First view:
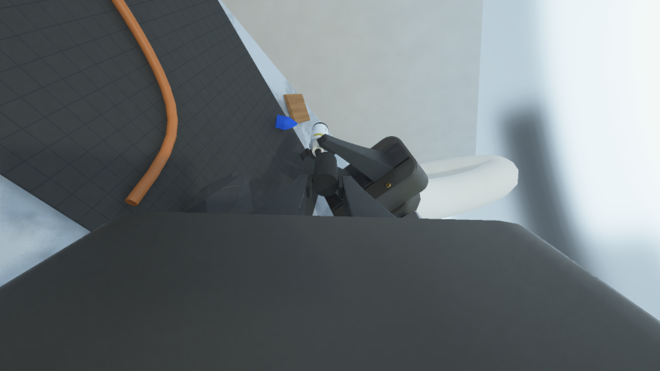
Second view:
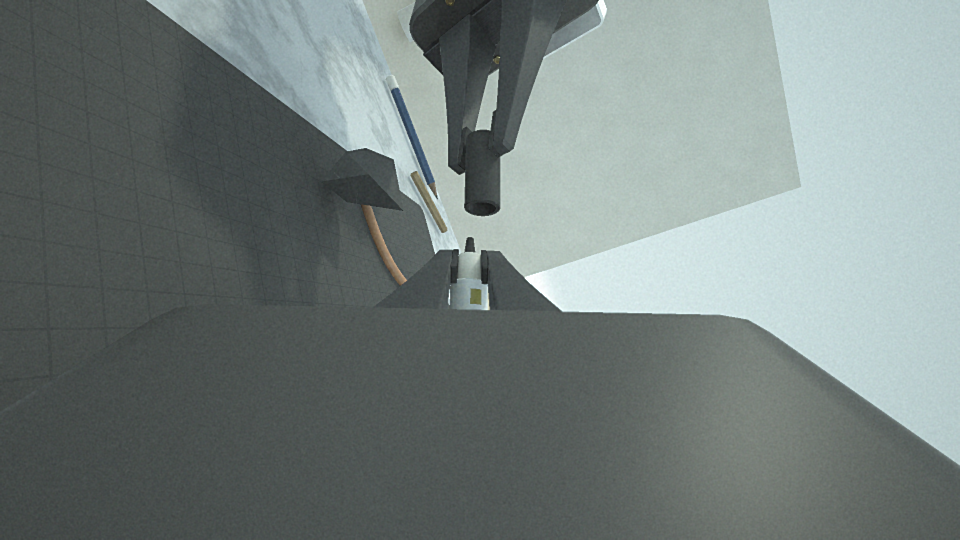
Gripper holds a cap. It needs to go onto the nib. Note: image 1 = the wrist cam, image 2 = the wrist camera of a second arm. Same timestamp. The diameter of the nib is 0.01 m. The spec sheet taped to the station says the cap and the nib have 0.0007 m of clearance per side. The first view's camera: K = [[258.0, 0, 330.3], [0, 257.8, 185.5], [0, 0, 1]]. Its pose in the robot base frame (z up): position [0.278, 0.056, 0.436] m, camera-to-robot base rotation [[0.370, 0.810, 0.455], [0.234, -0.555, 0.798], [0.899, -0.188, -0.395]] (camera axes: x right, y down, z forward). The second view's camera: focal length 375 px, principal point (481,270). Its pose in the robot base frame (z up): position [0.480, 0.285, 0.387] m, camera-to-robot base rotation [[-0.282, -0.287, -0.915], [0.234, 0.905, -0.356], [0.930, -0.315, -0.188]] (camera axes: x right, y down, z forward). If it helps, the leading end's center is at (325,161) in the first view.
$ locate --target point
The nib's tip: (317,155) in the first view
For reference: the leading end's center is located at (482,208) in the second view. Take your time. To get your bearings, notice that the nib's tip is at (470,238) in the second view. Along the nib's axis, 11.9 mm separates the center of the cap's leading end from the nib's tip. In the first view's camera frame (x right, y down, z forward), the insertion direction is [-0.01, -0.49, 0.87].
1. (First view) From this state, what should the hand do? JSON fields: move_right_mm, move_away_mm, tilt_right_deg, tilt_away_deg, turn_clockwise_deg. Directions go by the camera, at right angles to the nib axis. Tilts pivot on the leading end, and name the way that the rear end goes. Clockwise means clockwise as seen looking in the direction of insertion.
{"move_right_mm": -6.1, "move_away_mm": 0.6, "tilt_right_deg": 0, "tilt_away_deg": 0, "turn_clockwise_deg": 0}
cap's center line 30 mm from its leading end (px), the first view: (325,182)
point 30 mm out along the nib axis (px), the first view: (315,173)
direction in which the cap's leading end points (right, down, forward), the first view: [-0.01, -0.49, 0.87]
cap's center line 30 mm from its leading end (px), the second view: (483,146)
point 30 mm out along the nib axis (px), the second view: (471,175)
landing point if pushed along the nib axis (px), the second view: (481,235)
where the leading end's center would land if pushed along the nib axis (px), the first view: (326,155)
